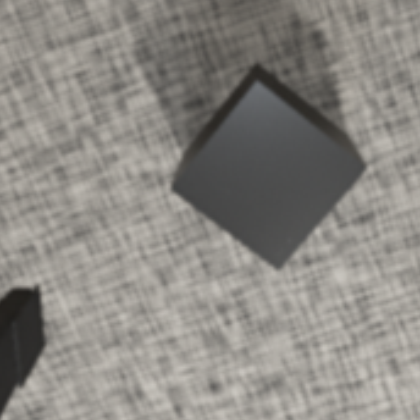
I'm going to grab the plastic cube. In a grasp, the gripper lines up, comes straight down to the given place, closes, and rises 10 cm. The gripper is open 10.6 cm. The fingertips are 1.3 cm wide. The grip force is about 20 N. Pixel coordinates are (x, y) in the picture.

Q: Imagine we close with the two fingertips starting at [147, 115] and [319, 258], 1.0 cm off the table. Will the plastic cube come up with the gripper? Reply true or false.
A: true
